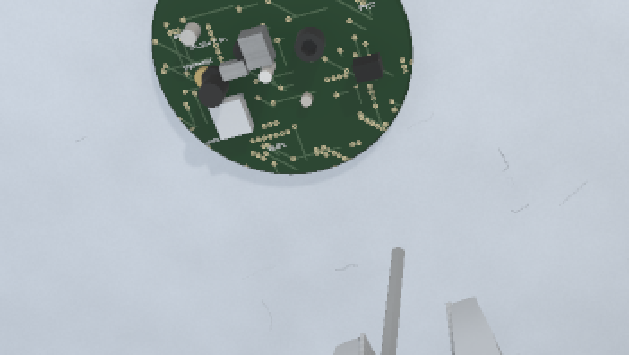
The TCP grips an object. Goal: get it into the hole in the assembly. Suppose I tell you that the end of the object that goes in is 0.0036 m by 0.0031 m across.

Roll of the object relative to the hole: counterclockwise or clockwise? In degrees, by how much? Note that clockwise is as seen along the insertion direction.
Hard to tell from this view: somewhere between 13° clockwise and 18° counterclockwise. A closer look or another angle would help.
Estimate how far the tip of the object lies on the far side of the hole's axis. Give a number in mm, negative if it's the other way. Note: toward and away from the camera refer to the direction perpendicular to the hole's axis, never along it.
+36
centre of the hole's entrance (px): (308, 47)
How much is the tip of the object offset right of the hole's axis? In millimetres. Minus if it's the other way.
+30
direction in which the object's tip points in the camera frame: [0.08, -0.62, 0.78]
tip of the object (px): (398, 252)
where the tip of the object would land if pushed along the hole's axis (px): (401, 188)
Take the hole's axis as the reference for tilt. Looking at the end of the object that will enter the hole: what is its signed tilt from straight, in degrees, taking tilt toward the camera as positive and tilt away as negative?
7°
